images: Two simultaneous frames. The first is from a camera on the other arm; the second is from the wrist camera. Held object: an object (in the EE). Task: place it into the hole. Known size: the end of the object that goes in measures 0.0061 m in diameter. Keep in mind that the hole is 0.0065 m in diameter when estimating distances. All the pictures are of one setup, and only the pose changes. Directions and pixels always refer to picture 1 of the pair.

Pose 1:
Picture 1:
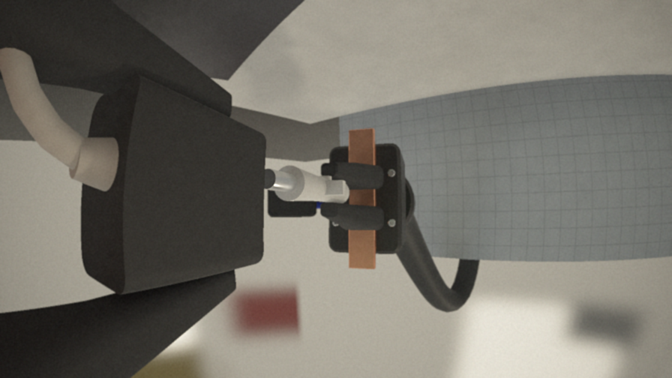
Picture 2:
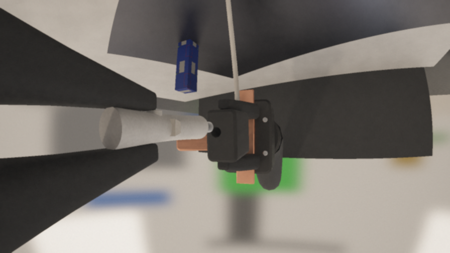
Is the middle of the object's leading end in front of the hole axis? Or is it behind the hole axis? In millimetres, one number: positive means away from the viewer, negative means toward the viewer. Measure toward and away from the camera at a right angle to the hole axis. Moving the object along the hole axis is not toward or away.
-0.1

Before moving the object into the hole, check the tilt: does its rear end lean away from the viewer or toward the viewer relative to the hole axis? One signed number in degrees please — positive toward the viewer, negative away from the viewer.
0

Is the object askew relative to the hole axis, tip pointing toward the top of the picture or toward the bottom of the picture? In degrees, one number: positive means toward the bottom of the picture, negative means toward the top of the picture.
+1
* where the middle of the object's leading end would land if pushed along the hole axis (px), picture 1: (248, 174)
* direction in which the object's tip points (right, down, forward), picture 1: [-0.33, -0.08, -0.94]
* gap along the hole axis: 9.3 mm

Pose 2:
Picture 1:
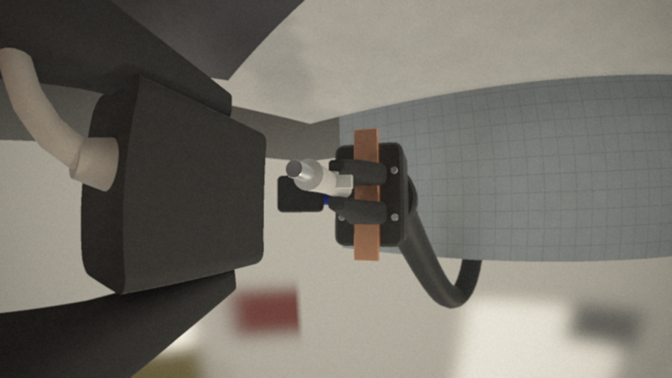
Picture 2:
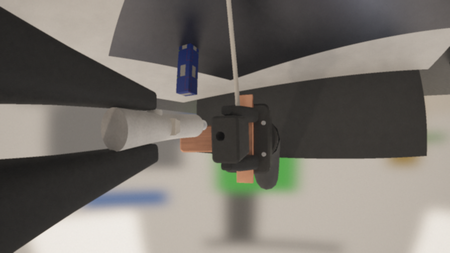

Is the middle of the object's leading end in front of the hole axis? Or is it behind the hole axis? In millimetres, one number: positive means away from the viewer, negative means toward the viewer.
-1.4

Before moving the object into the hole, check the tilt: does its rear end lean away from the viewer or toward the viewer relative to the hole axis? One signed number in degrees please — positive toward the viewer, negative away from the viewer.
-3

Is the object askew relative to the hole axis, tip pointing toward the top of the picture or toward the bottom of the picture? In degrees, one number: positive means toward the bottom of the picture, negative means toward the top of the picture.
-1
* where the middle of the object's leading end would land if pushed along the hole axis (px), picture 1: (257, 155)
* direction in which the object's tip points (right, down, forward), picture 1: [-0.26, -0.11, -0.96]
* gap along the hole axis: 20.9 mm

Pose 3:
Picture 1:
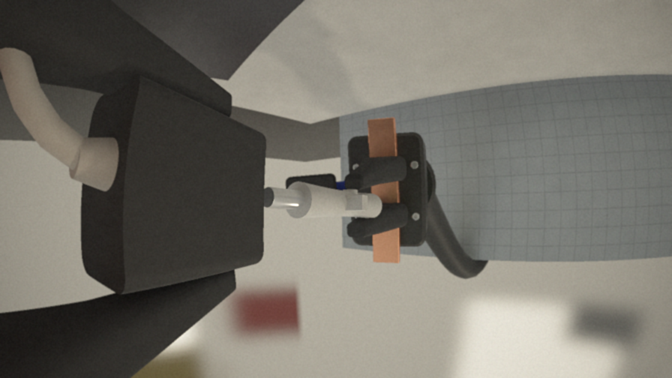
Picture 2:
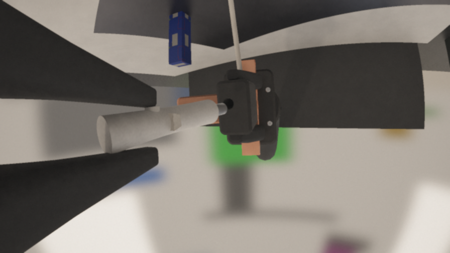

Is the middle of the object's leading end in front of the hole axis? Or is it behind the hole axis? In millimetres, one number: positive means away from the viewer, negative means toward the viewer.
-1.3

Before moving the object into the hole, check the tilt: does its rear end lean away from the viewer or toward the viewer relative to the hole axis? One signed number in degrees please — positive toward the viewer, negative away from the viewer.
+16
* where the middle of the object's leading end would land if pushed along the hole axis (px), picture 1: (248, 195)
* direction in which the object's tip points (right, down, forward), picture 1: [-0.56, -0.10, -0.82]
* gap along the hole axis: 9.1 mm
